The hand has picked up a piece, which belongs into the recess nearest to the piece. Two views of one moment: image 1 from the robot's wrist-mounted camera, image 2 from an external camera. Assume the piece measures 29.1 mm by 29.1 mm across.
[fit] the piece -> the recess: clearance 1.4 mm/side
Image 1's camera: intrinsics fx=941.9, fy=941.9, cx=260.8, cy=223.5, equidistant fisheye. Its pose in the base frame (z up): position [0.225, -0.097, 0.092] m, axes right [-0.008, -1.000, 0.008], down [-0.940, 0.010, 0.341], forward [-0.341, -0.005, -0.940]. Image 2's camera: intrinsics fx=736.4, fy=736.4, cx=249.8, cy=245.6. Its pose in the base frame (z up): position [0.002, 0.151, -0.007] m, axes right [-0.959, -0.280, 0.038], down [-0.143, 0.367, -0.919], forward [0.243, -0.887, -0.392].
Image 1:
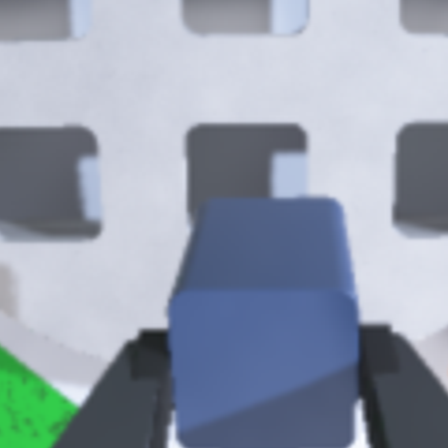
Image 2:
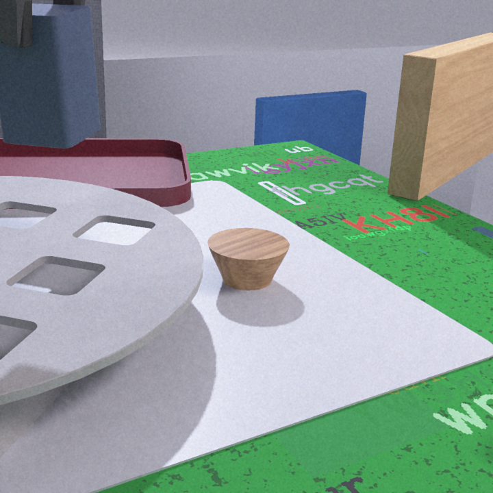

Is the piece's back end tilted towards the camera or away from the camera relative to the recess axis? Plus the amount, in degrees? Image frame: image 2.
towards, 1 degree

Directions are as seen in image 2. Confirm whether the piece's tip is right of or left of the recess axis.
right

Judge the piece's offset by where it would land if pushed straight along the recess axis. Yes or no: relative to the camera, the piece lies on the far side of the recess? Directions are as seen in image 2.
Yes

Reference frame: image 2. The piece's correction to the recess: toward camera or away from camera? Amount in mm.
Toward camera, 5 mm.

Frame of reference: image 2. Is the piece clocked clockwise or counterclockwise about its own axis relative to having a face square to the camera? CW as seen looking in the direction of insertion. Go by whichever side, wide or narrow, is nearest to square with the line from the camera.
clockwise

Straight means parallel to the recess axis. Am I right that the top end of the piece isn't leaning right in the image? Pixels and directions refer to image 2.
Yes

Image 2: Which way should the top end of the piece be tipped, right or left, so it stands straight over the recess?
It should be tipped right.
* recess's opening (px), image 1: (246, 182)
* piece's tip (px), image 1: (271, 266)
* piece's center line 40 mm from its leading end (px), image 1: (265, 355)
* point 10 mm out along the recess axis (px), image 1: (246, 194)
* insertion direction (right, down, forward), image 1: [-0.01, -0.34, 0.94]
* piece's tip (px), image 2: (53, 135)
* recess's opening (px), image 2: (57, 274)
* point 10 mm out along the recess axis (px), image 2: (55, 252)
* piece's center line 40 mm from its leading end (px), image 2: (41, 30)
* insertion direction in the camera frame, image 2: [-0.04, 0.92, 0.39]
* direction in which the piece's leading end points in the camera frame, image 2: [0.00, 0.91, 0.42]
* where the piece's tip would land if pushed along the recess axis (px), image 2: (62, 269)
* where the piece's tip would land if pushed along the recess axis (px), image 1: (267, 180)
